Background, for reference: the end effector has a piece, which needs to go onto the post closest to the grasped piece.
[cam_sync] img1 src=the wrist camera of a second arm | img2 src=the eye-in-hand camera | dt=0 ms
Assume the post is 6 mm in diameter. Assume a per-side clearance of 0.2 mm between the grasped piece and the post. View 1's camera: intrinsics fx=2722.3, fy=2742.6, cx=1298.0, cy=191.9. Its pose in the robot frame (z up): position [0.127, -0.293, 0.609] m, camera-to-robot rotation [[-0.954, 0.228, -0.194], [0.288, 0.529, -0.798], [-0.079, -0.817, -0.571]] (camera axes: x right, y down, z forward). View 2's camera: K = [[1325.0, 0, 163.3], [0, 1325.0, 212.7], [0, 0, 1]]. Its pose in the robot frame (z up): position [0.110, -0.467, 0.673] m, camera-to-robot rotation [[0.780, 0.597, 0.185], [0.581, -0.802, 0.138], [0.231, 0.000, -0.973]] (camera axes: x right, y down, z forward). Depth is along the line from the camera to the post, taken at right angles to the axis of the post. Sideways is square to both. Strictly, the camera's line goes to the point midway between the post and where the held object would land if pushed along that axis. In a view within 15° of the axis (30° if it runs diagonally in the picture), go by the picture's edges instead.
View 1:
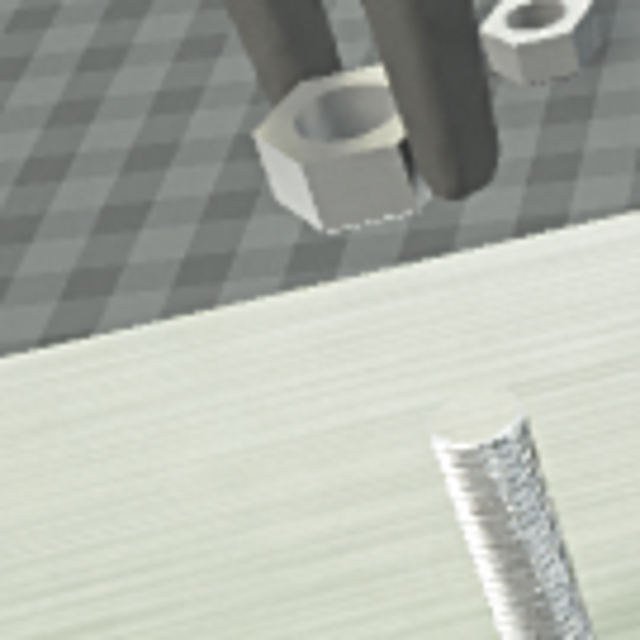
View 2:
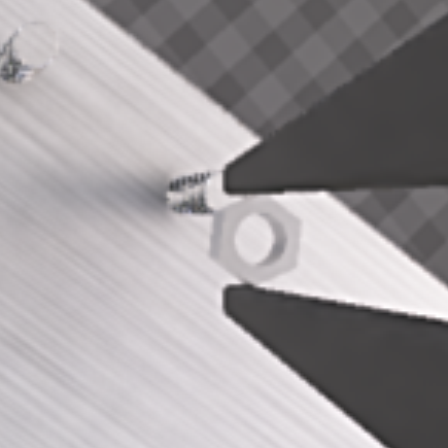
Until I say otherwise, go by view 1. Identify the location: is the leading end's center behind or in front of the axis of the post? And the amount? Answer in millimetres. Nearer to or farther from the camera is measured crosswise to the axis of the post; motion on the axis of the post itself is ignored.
Behind, 5.8 mm

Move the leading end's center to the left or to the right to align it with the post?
Right
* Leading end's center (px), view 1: (371, 182)
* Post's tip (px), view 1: (475, 415)
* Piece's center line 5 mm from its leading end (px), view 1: (348, 113)
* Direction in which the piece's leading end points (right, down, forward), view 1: [0.08, 0.82, 0.57]
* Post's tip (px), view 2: (226, 192)
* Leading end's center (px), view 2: (248, 238)
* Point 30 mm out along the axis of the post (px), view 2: (301, 188)
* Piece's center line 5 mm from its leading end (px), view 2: (260, 239)
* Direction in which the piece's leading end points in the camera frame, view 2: [-0.23, 0.00, 0.97]
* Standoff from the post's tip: 14.7 mm
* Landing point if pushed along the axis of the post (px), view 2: (215, 236)
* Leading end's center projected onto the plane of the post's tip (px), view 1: (434, 372)
